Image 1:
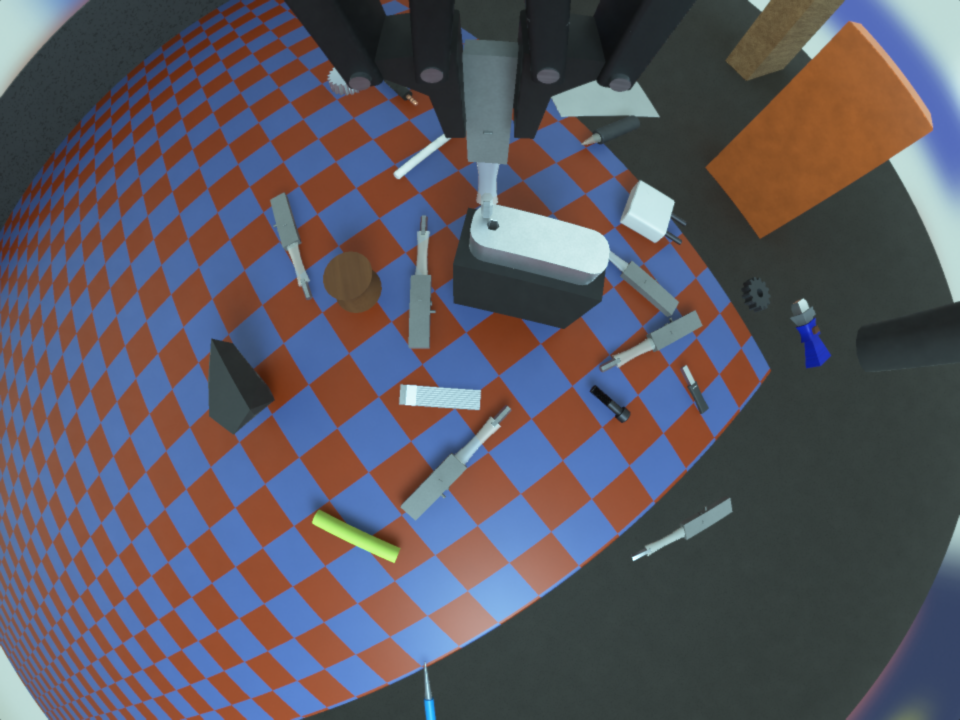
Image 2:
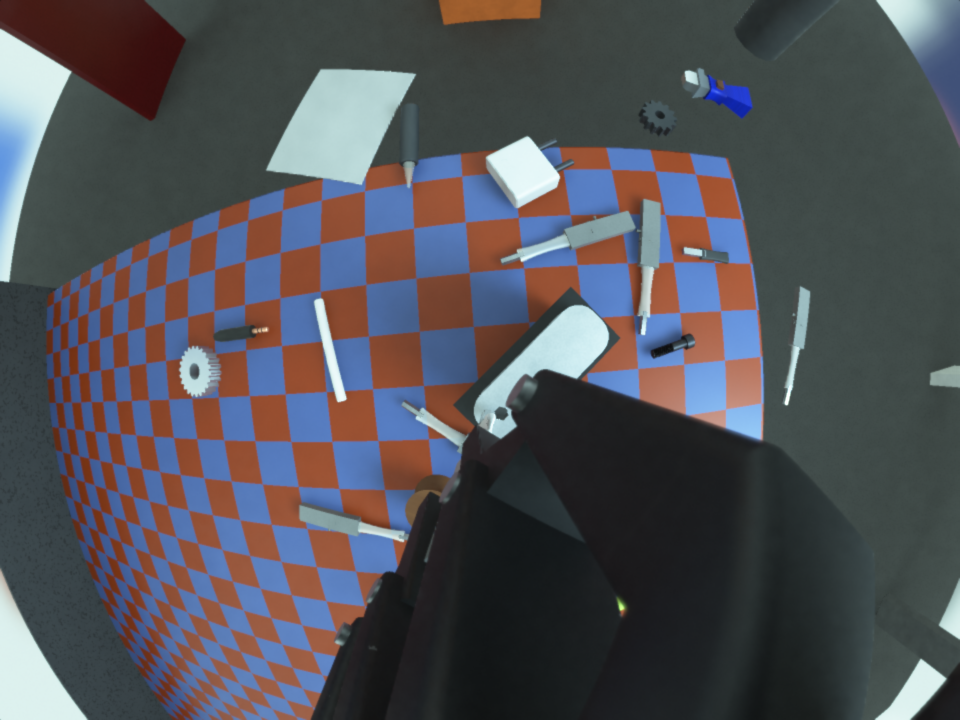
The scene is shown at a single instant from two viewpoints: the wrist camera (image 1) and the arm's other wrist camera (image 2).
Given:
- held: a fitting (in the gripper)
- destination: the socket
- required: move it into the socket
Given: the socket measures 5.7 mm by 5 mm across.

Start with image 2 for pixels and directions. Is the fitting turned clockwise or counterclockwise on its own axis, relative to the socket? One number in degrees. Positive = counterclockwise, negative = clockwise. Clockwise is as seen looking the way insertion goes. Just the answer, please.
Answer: +7

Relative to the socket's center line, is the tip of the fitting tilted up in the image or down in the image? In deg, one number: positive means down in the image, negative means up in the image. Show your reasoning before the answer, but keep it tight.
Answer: Tip at (487, 415)
10 mm back along its center line: (486, 421)
If it were straight, that would be at (486, 419)
The difference has a component of 2.2 px down in the image
At about 2.77 px/mm, that's 2.2 / 2.77 = 0.8 mm
Its tail end leans asin(0.8 / 10) = 5° that way, so its tip points up in the image
Answer: -5
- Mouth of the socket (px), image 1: (493, 225)
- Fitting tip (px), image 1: (486, 213)
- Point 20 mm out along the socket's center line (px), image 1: (498, 201)
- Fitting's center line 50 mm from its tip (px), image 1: (488, 143)
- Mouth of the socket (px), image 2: (501, 413)
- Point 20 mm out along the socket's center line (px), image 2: (501, 422)
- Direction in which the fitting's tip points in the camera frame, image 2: [0.06, -0.09, 0.99]
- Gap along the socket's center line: 2.4 mm
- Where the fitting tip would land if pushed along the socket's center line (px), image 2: (488, 414)
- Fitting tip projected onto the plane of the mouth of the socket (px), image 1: (486, 216)

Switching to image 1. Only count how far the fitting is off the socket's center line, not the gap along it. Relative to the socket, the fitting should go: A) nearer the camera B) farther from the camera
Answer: A

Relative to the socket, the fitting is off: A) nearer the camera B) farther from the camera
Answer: B
